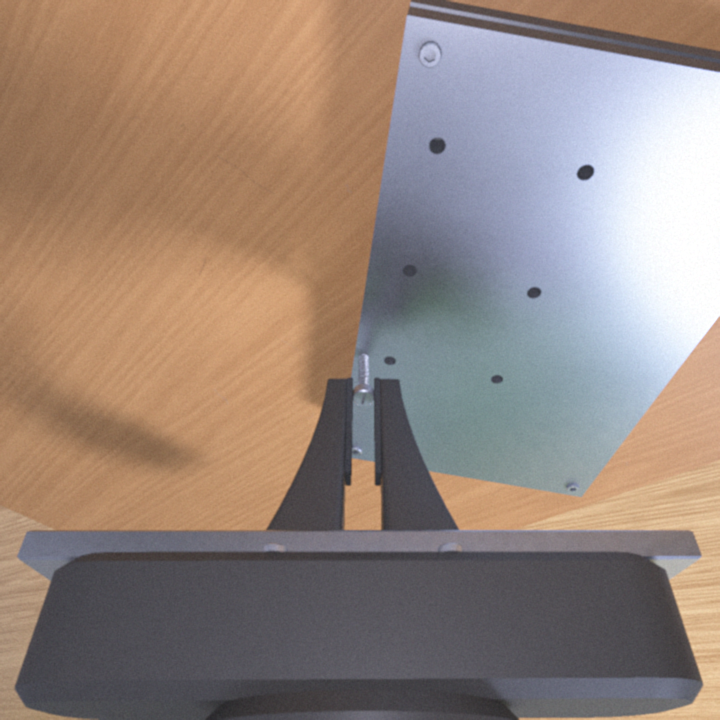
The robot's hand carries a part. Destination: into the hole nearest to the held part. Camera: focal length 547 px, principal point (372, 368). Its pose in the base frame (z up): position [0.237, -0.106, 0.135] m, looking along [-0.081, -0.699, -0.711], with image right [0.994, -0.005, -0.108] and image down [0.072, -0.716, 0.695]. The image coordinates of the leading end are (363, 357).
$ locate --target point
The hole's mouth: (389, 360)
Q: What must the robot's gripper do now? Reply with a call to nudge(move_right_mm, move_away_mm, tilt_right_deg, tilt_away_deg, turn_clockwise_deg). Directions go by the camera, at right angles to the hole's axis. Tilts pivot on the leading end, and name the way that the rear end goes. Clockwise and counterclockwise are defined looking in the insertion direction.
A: nudge(7.8, 0.1, -6, 8, 0)
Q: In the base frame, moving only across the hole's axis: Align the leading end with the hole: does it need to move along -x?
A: No
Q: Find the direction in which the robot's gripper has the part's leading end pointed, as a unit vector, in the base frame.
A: [-0.12, -0.12, -0.99]
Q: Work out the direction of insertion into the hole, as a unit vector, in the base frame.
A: [0.00, 0.00, -1.00]
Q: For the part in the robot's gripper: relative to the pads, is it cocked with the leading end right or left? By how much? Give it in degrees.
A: 0°
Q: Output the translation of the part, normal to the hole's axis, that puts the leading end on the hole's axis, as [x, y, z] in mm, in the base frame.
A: [7.7, -0.9, 0.0]
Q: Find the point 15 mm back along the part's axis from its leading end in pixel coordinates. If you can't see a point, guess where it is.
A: (363, 390)
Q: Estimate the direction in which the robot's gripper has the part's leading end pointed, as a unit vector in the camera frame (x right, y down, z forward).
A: [-0.01, -0.61, 0.79]
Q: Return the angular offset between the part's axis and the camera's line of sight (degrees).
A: 36°
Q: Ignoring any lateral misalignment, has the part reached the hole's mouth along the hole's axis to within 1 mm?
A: Yes
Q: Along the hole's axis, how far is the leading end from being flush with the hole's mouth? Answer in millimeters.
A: 0.4 mm
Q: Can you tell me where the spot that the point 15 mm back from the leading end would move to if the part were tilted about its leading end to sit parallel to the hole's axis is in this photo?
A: (357, 394)
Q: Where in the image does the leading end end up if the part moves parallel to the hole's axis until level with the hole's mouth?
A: (363, 356)
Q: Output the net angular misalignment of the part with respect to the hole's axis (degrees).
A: 10°
